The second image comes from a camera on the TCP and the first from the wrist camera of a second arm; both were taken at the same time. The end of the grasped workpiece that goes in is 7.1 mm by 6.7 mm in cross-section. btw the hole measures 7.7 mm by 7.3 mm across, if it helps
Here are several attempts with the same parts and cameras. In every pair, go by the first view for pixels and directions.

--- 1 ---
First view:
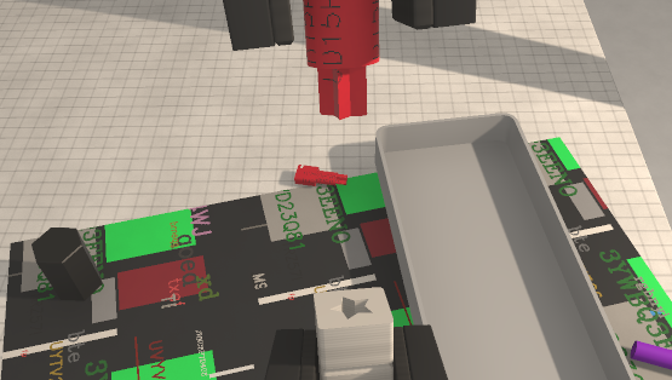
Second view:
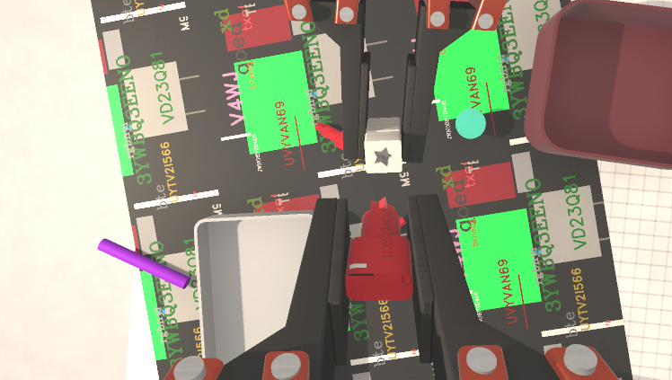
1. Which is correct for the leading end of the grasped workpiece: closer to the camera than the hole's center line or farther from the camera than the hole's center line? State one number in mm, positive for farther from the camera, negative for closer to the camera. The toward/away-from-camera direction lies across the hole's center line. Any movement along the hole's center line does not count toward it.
0.0
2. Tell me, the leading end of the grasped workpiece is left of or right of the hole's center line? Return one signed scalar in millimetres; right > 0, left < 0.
0.0

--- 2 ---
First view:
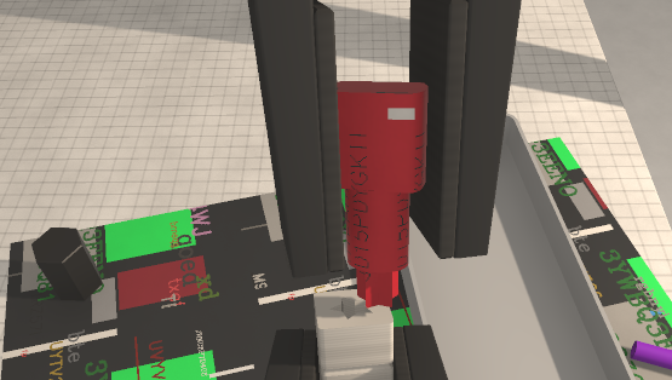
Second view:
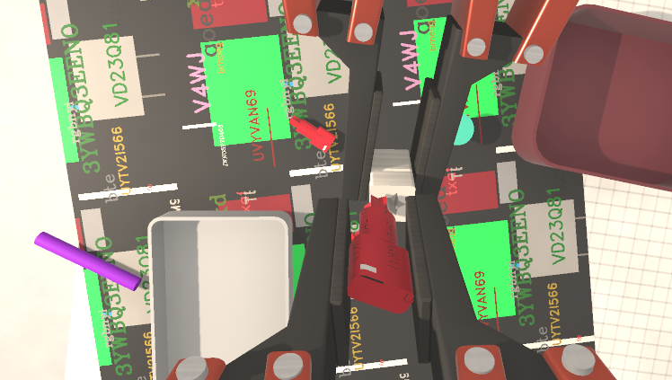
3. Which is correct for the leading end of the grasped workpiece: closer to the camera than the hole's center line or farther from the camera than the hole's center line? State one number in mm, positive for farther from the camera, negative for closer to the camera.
-0.6
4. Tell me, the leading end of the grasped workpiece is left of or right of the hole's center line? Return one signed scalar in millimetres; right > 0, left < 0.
4.5

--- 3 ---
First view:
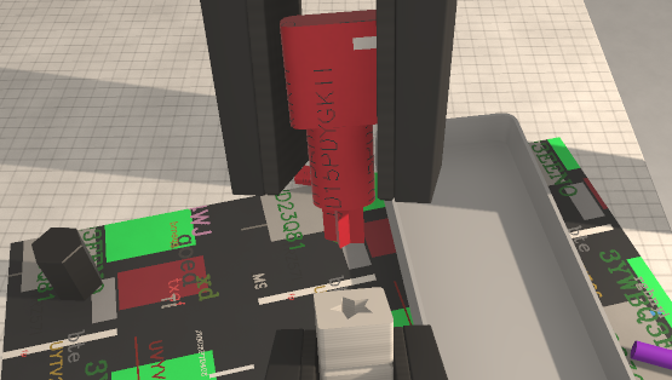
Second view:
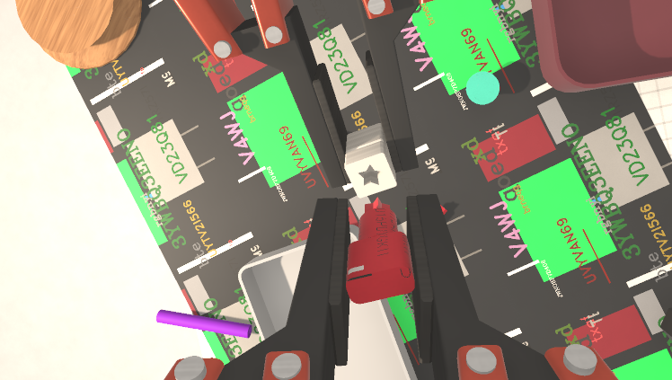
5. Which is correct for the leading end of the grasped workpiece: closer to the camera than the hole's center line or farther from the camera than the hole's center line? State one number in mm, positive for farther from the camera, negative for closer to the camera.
4.4
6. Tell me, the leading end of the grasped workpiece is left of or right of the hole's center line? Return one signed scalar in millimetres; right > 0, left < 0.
-0.5

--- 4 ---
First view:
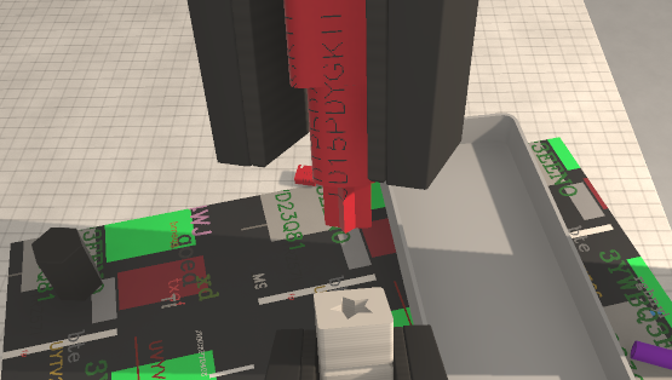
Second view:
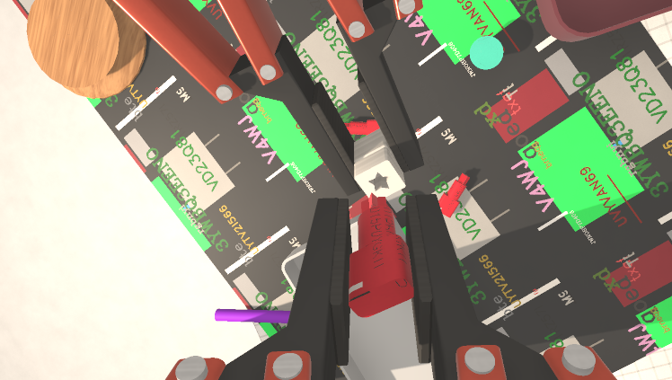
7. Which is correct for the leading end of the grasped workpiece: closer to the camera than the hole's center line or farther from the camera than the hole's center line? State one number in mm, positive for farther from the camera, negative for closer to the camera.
-6.5
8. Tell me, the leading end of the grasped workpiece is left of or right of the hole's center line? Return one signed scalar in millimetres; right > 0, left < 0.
0.1
